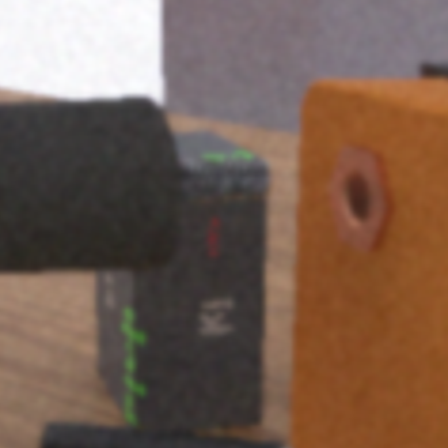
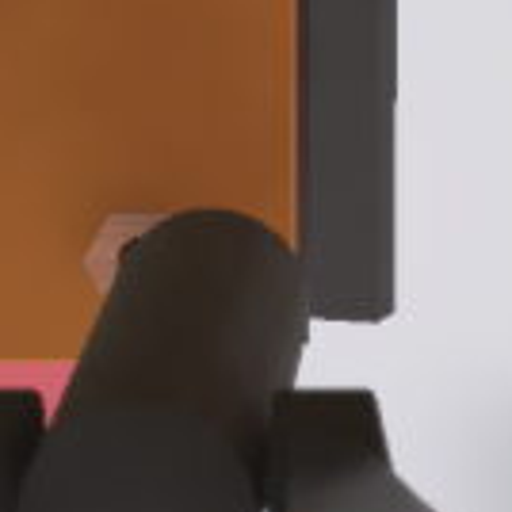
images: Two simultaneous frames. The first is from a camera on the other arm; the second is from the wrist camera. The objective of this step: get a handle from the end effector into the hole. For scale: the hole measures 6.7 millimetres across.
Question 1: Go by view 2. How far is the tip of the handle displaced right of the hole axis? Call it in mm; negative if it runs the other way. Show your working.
Tip at (219, 282), hole at (140, 261)
Gap along the axis ≈ 8.8 mm
Pushed straight in, it lands at (222, 271)
Its miss has a component of 82.0 px right
Scale that way ≈ 7.34 px/mm
Offset = 82.0 / 7.34 = 11.2 mm
Final answer: 11.2
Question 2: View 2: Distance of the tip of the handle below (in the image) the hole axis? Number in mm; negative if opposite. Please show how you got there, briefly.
Tip at (219, 282), hole at (140, 261)
Gap along the axis ≈ 8.8 mm
Pushed straight in, it lands at (222, 271)
Its miss has a component of 9.8 px down in the image
Scale that way ≈ 7.26 px/mm
Offset = 9.8 / 7.26 = 1.3 mm
Final answer: 1.3
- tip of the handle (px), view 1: (263, 177)
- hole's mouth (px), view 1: (355, 198)
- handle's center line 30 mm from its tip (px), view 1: (54, 187)
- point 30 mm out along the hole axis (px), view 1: (149, 210)
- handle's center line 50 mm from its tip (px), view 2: (189, 369)
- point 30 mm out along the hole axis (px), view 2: (113, 301)
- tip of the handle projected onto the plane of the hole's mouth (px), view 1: (317, 175)
